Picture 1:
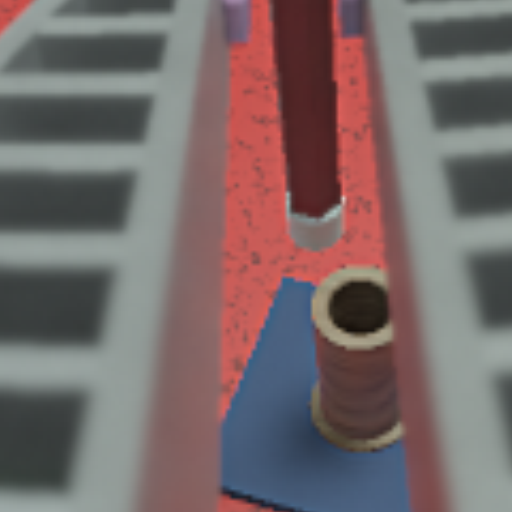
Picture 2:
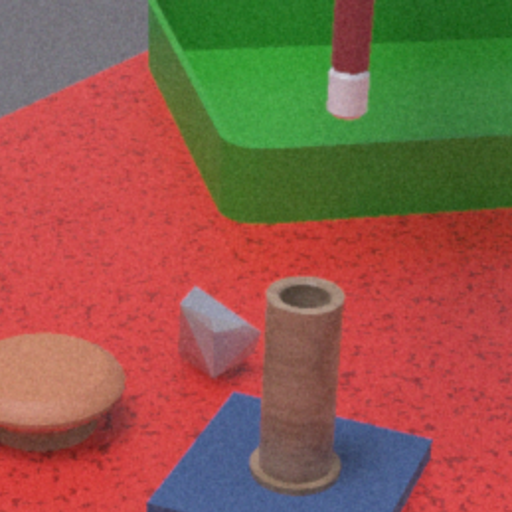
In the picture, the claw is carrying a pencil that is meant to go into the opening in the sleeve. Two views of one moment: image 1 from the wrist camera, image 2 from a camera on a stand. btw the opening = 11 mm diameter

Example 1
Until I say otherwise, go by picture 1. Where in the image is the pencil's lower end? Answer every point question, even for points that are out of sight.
[316, 231]
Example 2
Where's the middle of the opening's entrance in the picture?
[360, 306]
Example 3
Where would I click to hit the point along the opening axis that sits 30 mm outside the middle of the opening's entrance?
[358, 216]
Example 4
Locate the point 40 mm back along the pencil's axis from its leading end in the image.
[304, 62]
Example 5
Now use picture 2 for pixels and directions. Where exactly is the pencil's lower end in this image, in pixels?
[346, 113]
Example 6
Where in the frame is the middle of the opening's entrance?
[305, 294]
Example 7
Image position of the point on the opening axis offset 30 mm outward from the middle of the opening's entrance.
[313, 163]
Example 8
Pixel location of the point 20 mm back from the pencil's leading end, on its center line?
[353, 16]
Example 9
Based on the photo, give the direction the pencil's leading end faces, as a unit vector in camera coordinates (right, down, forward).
[-0.06, 0.82, 0.57]
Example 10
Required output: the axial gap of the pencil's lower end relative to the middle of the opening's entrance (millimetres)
38 mm
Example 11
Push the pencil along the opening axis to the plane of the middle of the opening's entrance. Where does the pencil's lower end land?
[334, 280]
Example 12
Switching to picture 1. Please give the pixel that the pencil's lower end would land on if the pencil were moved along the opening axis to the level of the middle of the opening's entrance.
[324, 344]
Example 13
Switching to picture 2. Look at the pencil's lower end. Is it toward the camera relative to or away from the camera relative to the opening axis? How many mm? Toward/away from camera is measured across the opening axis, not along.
Away, 7 mm
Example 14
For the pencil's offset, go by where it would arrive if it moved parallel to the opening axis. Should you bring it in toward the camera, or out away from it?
In toward the camera
